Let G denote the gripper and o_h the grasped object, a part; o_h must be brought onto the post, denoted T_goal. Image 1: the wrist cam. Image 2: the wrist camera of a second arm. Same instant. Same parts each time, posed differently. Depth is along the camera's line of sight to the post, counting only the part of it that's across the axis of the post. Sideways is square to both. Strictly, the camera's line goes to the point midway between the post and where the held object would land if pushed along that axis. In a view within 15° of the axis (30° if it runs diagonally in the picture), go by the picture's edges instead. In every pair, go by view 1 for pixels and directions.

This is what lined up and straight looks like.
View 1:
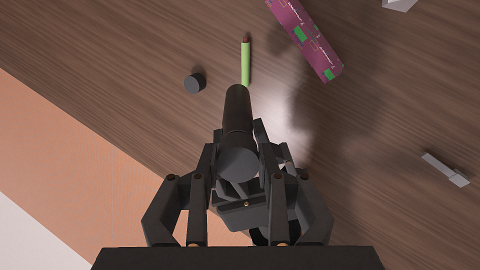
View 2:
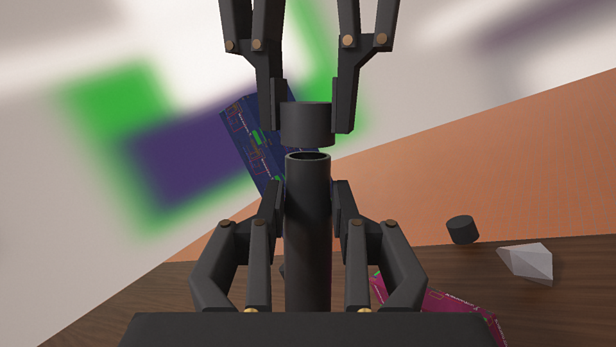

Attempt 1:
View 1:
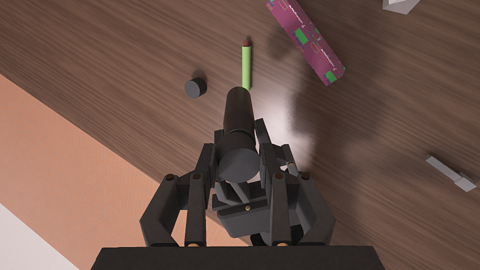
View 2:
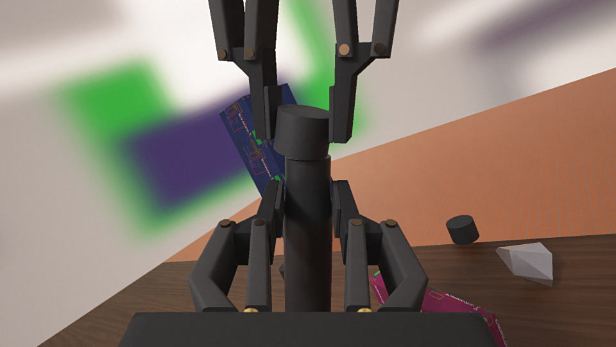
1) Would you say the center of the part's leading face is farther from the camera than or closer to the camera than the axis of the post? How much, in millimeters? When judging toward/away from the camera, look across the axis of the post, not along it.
2 mm farther
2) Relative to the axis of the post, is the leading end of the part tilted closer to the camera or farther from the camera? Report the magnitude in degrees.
5 degrees closer
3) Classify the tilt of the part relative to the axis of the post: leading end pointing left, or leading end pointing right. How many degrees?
10 degrees left
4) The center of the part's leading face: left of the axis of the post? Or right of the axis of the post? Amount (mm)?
3 mm left
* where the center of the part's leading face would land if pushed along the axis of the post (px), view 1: (234, 146)

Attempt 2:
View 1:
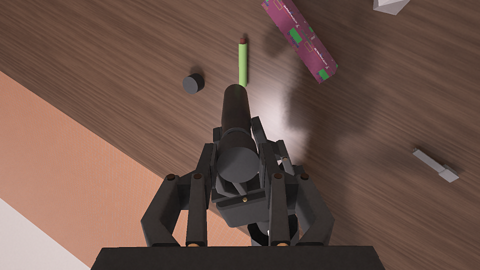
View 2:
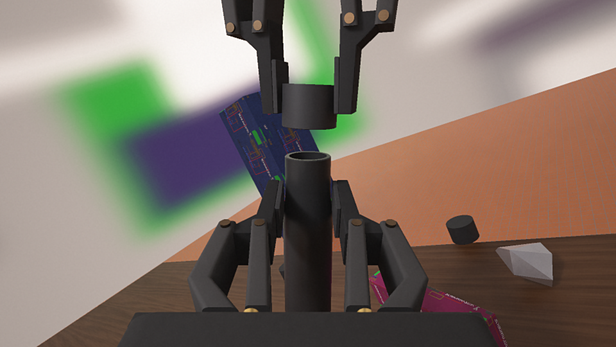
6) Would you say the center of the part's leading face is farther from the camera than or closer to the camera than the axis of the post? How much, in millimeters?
2 mm closer
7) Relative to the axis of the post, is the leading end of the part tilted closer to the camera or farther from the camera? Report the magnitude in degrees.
0 degrees
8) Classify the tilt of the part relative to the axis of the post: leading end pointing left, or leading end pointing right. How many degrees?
2 degrees left
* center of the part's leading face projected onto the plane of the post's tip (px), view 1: (236, 139)

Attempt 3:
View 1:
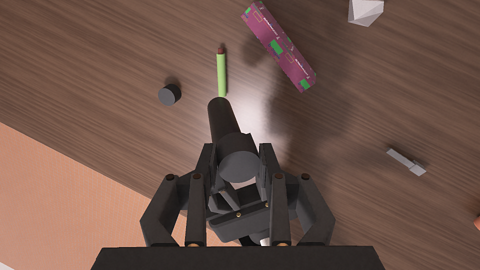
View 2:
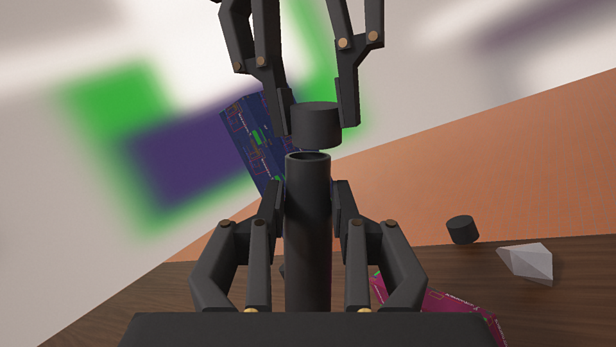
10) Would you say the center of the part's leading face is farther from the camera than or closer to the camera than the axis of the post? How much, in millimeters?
16 mm closer
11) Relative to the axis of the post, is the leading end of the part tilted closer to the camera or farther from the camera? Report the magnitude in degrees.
7 degrees closer
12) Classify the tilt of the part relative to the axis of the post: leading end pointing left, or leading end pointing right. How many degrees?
2 degrees right
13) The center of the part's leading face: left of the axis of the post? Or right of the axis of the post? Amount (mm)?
4 mm right
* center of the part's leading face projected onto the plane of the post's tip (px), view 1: (234, 145)

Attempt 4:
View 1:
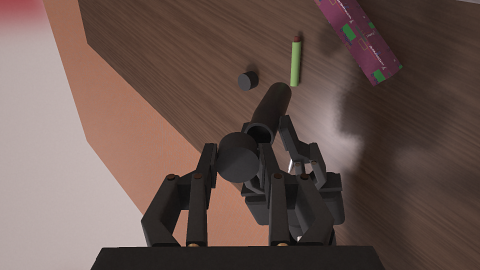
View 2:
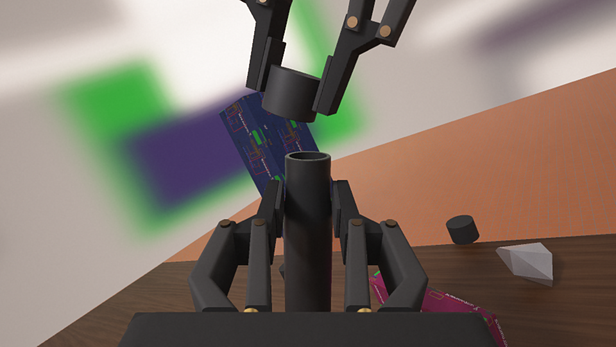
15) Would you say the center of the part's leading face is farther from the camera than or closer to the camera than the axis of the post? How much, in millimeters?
5 mm farther
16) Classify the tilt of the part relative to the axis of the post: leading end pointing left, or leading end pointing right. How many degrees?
16 degrees left
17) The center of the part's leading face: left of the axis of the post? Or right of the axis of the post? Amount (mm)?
10 mm left
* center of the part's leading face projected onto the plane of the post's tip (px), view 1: (245, 135)
